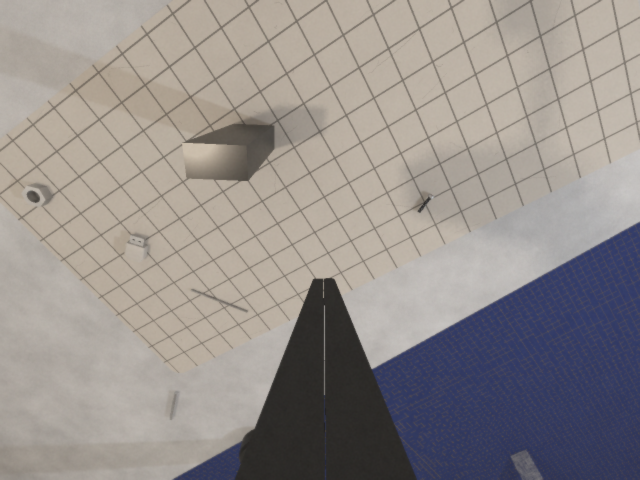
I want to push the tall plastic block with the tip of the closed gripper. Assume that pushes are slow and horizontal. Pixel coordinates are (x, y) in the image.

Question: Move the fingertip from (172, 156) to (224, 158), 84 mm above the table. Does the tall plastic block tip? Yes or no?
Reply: Yes
